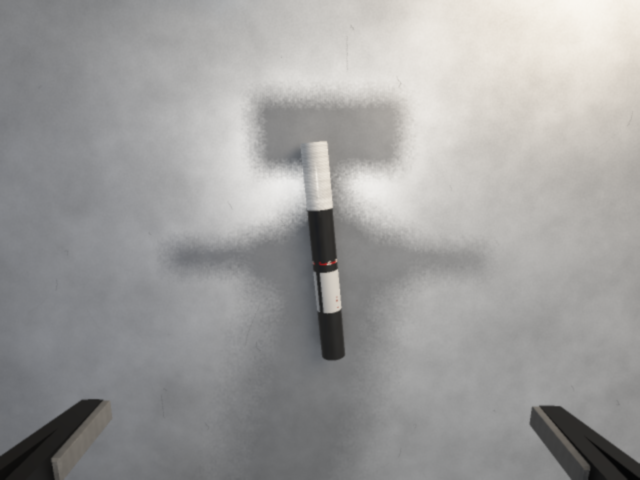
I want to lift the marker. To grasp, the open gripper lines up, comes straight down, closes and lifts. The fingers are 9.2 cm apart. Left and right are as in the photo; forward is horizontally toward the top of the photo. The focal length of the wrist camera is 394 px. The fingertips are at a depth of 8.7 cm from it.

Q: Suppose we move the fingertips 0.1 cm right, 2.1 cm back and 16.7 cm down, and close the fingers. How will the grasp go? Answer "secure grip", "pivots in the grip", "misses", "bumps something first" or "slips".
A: secure grip

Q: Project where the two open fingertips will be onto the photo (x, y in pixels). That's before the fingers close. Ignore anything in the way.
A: (252, 274) and (395, 275)

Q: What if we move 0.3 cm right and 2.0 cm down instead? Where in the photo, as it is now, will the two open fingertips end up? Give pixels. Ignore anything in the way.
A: (162, 361) and (503, 366)

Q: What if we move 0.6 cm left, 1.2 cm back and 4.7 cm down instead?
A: (169, 352) and (436, 356)

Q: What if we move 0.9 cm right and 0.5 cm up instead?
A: (140, 425) and (584, 431)

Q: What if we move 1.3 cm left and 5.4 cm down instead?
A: (154, 312) and (413, 315)

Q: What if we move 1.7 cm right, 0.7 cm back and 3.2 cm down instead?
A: (225, 361) and (528, 366)

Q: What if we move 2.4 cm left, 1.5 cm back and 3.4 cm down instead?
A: (98, 382) and (391, 386)

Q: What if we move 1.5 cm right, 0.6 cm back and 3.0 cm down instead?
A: (217, 362) and (526, 366)
